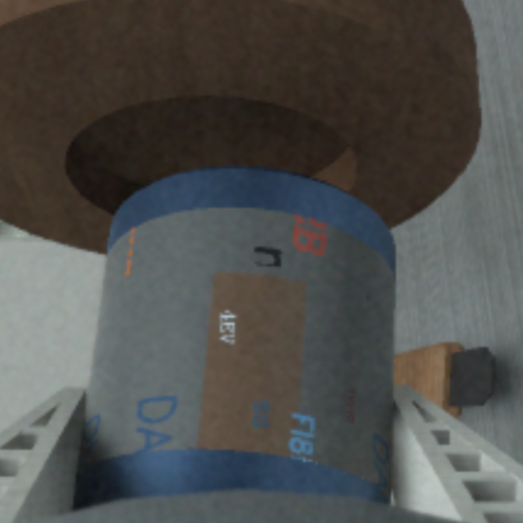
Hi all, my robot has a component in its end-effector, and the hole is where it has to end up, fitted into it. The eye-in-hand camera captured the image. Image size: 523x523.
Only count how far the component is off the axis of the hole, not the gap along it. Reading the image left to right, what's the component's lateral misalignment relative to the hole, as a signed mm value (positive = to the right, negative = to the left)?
+7.4 mm
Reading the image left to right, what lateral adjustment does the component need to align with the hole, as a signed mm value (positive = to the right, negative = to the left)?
-7.4 mm
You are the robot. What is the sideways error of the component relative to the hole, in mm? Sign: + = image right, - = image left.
+7.4 mm
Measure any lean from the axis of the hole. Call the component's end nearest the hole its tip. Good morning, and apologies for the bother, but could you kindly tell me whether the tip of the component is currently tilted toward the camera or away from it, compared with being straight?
Away
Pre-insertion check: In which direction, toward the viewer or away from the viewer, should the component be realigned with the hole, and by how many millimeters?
Away from the viewer, 6.0 mm
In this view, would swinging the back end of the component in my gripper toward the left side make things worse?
Yes
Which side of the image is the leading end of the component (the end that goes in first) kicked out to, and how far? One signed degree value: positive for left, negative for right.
-5°
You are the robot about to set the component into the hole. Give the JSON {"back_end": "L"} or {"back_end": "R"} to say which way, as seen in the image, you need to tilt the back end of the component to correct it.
{"back_end": "R"}
